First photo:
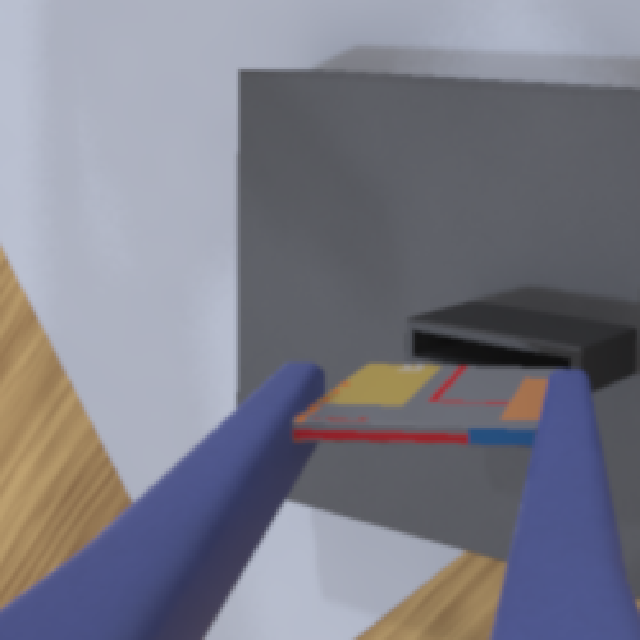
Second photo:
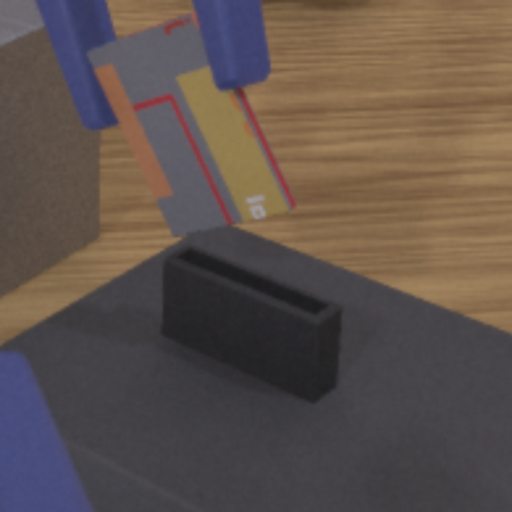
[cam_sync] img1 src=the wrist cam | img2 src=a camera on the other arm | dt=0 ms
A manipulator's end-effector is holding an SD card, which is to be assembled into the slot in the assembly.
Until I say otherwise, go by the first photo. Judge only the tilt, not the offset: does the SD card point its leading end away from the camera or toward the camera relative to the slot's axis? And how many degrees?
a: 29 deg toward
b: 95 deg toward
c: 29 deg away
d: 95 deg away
c
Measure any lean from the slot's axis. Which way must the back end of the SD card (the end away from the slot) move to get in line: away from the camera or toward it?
Away from the camera
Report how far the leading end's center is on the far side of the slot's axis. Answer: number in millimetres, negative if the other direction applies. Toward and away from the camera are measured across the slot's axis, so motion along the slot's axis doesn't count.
-3.1
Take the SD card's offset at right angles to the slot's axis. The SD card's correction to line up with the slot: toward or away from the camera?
Away
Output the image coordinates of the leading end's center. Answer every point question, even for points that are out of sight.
(466, 374)
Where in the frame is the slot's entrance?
(488, 357)
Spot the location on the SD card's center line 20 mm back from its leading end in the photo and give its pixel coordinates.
(436, 408)
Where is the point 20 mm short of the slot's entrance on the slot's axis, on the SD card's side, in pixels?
(382, 393)
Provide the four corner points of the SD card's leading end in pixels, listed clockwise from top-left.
(369, 363), (564, 368), (563, 386), (368, 380)
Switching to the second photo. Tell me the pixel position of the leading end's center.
(233, 222)
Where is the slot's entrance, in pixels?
(250, 280)
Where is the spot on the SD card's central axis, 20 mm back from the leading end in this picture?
(177, 102)
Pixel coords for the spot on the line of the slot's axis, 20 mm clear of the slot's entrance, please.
(255, 160)
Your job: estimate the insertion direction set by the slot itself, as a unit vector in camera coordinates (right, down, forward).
[0.02, 0.93, 0.36]
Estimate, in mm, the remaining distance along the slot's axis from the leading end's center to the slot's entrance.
8.7 mm
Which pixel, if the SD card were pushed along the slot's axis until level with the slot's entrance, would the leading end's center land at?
(231, 273)
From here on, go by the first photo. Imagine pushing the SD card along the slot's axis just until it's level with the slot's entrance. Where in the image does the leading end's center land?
(508, 359)
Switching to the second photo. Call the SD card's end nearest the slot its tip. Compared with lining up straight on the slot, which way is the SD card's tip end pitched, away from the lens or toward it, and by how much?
Toward the lens, 13°
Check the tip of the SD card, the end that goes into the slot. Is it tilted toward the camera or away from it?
Toward the camera
